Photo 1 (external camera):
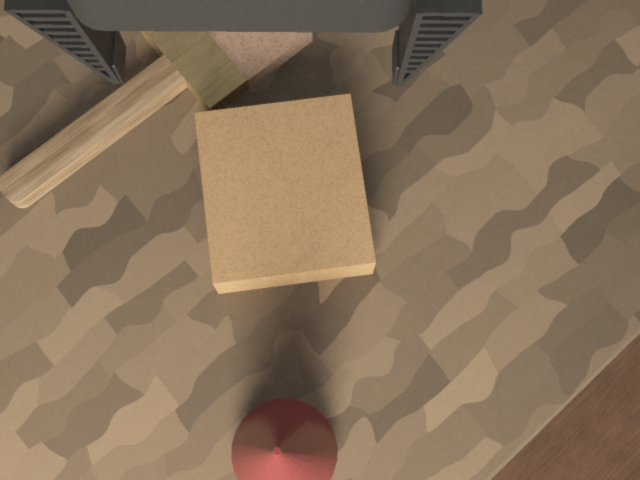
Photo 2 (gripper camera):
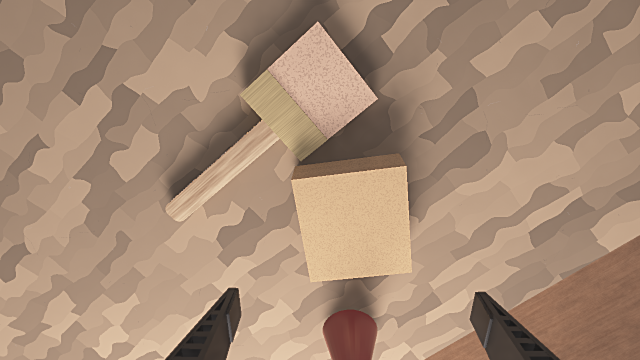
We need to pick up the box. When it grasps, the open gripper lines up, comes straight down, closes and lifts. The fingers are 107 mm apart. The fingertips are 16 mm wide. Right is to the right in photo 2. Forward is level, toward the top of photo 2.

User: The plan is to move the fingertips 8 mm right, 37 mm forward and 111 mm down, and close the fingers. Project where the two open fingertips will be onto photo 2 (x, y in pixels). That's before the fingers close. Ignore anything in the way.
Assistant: (283, 153) and (433, 153)

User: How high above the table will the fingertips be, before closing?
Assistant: 18 mm

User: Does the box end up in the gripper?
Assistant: No.

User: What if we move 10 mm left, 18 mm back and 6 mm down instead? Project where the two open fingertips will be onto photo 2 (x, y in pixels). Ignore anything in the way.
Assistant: (226, 320) and (440, 324)

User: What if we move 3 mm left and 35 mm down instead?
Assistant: (250, 257) and (443, 260)

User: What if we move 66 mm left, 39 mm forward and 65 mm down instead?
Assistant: (152, 172) and (329, 173)

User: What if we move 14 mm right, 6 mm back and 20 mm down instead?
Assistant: (276, 283) and (483, 287)

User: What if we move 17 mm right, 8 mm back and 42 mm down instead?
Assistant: (288, 261) and (472, 263)

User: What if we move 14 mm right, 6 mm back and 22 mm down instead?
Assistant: (278, 281) and (481, 284)

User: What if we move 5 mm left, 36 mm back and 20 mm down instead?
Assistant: (246, 325) and (438, 329)

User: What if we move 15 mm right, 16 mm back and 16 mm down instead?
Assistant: (279, 303) and (484, 307)
